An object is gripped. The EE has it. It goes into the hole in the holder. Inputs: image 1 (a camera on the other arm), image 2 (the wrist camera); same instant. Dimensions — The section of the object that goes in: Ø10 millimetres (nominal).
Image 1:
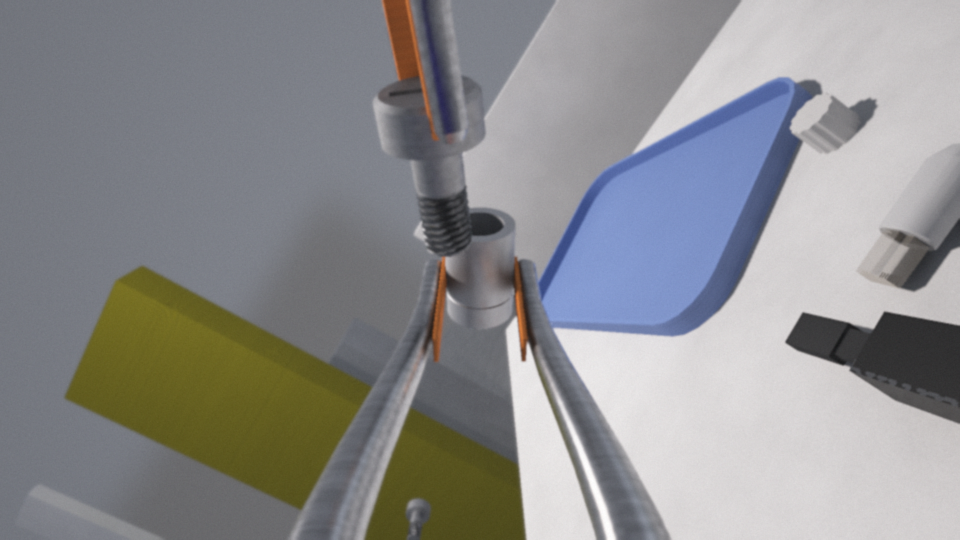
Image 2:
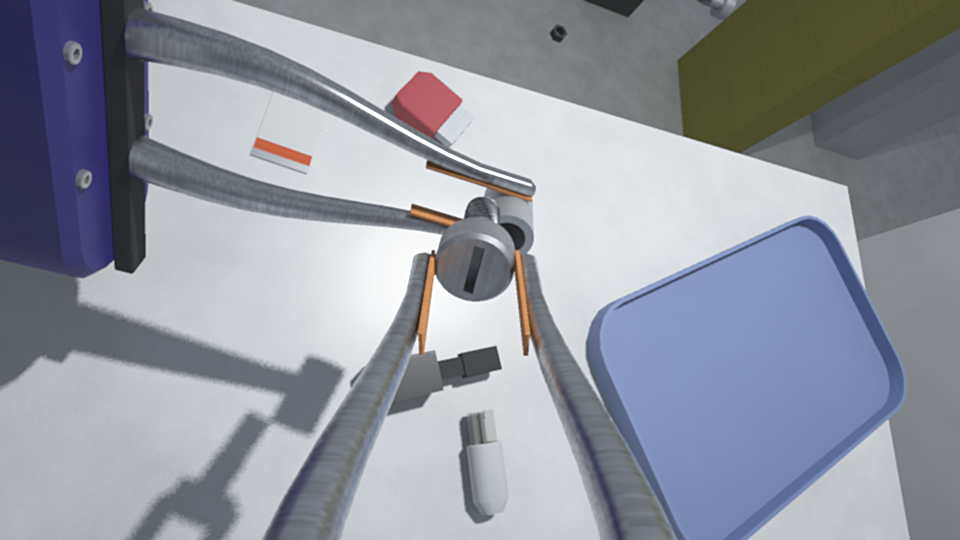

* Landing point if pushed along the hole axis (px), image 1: (449, 246)
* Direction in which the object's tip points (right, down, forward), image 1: [0.09, 0.80, 0.59]
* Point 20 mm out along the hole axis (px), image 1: (479, 136)
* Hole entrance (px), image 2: (506, 238)

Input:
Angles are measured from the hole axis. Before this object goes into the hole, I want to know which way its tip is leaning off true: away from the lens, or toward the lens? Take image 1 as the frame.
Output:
Away from the lens

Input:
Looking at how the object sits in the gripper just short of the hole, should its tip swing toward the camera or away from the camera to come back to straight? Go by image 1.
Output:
Its tip should swing 3° toward the camera.
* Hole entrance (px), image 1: (479, 223)
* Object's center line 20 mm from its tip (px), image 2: (477, 245)
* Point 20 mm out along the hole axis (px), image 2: (505, 280)
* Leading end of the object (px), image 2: (482, 211)

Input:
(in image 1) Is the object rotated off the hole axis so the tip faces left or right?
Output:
Right

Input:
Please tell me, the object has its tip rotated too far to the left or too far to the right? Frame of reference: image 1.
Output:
Too far to the right.
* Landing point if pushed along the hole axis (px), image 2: (482, 210)

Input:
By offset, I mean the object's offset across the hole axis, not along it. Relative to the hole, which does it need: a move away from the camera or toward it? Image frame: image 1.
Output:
away

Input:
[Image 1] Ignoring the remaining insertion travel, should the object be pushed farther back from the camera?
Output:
Yes.
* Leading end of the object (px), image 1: (449, 244)

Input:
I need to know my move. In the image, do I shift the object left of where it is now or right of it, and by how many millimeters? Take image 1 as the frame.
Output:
Right of it, 6.6 mm
